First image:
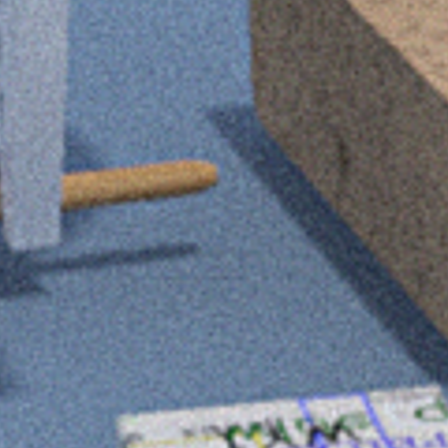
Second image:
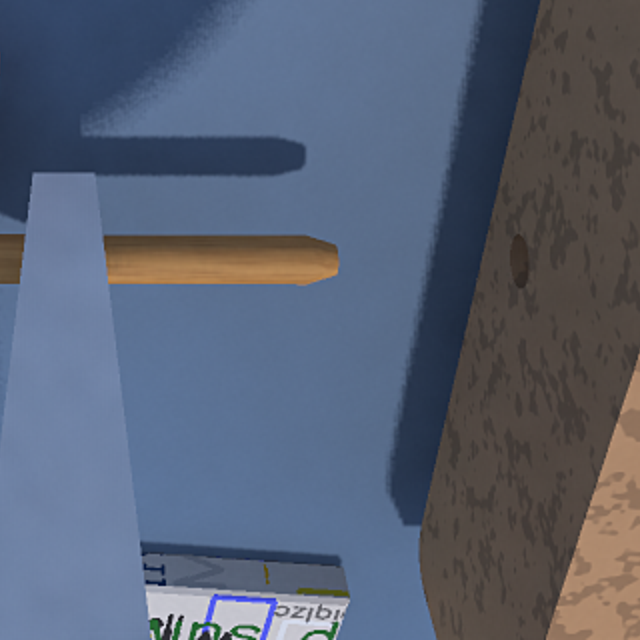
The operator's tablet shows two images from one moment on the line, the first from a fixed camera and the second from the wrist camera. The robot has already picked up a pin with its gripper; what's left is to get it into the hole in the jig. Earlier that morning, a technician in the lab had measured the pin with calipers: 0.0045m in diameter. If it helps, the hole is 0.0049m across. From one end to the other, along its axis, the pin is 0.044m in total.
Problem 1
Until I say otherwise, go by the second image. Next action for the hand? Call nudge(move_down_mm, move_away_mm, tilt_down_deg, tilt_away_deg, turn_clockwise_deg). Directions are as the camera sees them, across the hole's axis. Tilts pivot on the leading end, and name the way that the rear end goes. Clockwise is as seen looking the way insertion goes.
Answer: nudge(0.2, 0.1, 0, 0, 0)
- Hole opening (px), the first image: (343, 159)
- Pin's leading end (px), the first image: (214, 175)
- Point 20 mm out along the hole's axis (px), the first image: (190, 178)
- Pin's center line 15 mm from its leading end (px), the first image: (97, 189)
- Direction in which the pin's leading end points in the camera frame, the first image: [0.92, -0.16, 0.35]
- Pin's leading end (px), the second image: (335, 259)
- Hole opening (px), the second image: (519, 261)
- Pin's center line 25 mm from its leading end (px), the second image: (60, 259)
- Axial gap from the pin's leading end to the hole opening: 16.8 mm
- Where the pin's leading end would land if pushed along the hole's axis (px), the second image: (519, 259)
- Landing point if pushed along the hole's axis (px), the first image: (343, 159)
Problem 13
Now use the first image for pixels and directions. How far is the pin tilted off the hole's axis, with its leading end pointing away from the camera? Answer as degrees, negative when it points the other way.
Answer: -0.1
